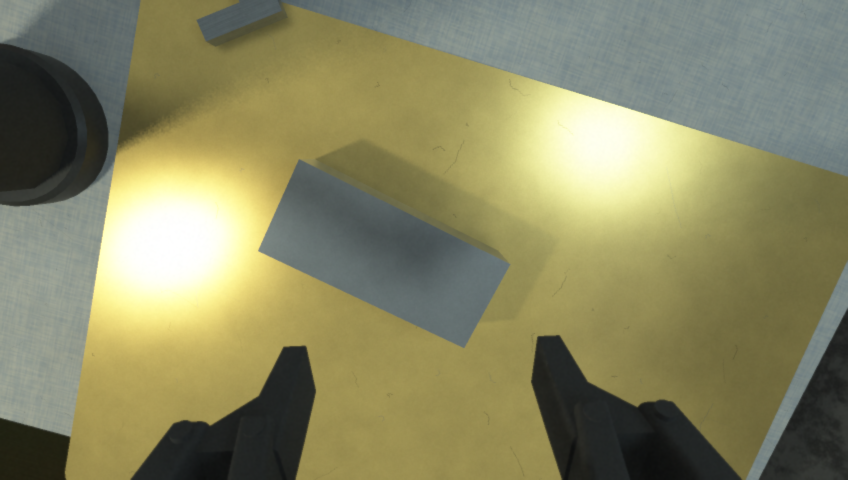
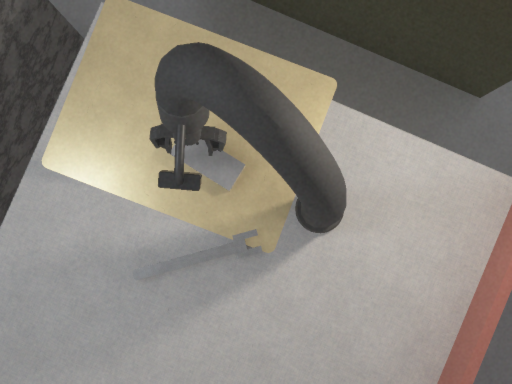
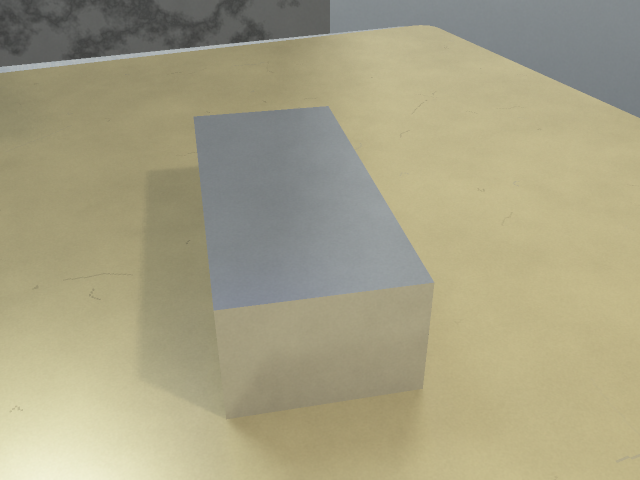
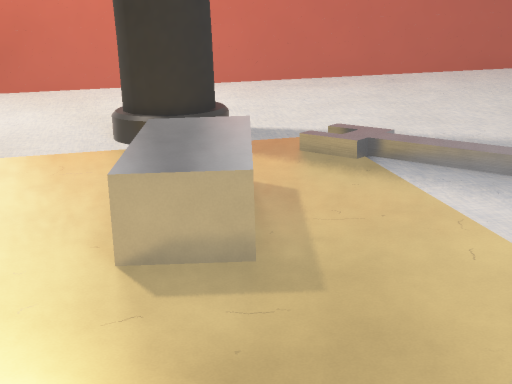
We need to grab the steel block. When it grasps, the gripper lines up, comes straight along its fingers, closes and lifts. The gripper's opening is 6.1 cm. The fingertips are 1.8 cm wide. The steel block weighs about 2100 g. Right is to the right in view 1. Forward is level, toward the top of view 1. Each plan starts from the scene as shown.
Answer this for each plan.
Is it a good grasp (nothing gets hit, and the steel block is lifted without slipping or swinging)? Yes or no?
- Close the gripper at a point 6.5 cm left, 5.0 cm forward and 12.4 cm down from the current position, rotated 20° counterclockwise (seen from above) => No
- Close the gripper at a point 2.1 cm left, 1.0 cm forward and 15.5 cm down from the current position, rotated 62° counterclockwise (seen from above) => No
